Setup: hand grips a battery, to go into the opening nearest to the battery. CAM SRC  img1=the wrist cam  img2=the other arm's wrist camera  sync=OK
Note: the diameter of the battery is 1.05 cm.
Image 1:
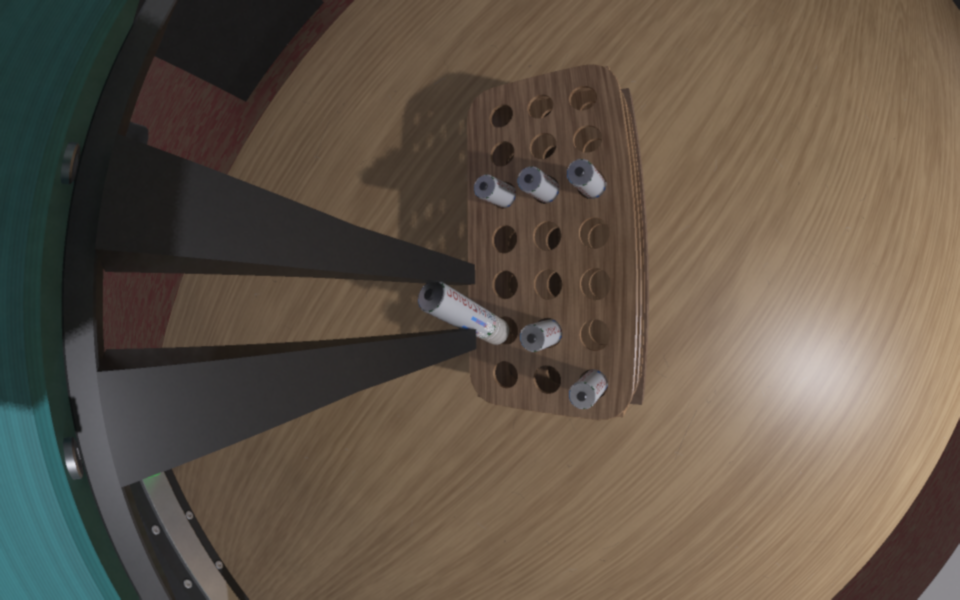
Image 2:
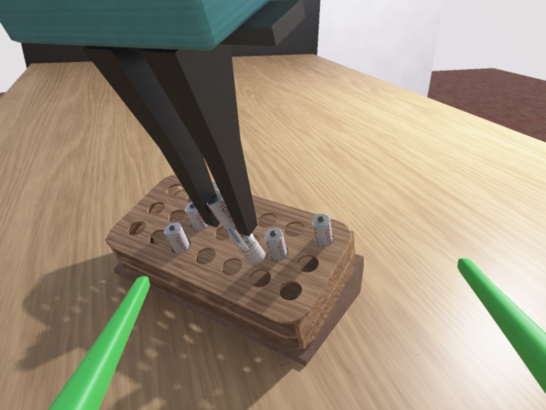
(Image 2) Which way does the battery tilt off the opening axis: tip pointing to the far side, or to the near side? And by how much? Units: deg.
Near side, 15°
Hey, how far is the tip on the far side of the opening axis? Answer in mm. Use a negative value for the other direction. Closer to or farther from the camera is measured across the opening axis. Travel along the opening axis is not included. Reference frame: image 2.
3.2
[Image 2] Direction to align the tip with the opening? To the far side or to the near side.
Near side
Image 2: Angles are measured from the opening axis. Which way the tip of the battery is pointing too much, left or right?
It points too much to the right.
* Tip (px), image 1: [497, 332]
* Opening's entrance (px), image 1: [505, 330]
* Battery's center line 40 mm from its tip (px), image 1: [438, 299]
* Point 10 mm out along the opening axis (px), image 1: [493, 333]
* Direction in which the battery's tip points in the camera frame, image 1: [0.50, 0.32, 0.80]
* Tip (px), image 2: [257, 258]
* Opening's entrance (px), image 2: [260, 278]
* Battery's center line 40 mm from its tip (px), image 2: [219, 204]
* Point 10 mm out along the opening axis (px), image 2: [256, 267]
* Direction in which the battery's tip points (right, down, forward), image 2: [0.46, 0.75, 0.47]
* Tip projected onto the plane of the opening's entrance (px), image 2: [261, 272]
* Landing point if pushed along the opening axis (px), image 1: [512, 328]
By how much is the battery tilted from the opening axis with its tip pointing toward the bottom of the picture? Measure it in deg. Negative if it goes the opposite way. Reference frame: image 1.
20
